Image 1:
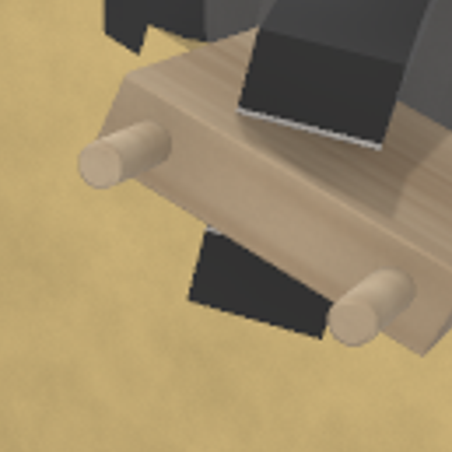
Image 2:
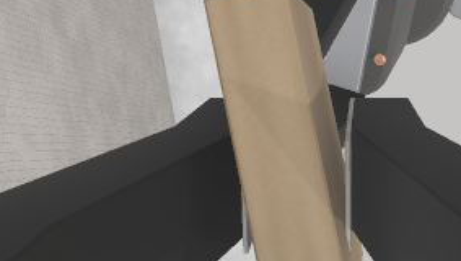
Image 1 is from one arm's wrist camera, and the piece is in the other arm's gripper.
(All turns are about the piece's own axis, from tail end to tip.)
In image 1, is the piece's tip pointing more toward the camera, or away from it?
Toward
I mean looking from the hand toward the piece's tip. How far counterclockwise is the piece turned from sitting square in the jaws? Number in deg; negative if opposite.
12
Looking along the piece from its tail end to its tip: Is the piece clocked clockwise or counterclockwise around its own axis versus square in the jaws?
Counterclockwise
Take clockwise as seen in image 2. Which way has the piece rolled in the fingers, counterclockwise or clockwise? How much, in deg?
Counterclockwise, 12°
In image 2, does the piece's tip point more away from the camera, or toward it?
Away
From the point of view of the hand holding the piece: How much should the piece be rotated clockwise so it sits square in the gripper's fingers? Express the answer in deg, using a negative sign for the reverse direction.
12
